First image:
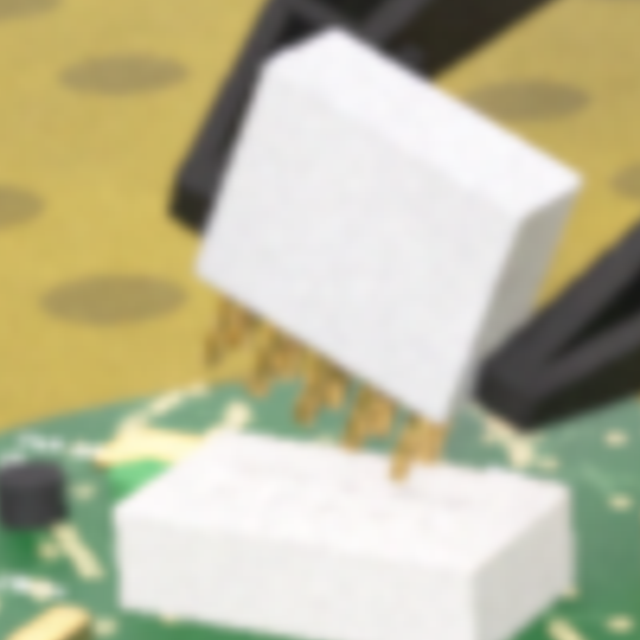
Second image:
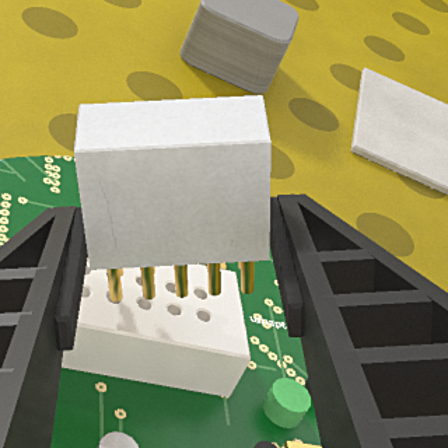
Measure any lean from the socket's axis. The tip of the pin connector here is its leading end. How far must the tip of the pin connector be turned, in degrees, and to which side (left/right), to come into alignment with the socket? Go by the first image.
20 degrees, right
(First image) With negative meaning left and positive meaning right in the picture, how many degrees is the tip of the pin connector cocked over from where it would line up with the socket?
-20°
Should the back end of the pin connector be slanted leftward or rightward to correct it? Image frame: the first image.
It should be slanted leftward.
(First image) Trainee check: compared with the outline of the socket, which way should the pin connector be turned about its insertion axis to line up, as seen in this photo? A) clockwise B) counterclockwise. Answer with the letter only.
B
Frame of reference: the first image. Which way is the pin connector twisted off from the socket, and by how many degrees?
Clockwise, 3°
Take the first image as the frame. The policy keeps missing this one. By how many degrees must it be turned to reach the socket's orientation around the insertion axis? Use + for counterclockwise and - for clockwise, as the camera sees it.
3°
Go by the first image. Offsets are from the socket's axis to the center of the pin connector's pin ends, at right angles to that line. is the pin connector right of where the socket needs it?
no
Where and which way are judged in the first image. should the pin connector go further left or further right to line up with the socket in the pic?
further right
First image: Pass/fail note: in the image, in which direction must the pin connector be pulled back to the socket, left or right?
Right
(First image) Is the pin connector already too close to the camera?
No
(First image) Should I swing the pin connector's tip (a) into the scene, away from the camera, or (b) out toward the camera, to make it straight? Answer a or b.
b
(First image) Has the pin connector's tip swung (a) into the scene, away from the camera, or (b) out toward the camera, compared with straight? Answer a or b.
a
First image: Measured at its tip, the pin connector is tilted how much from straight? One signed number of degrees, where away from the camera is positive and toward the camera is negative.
+11°
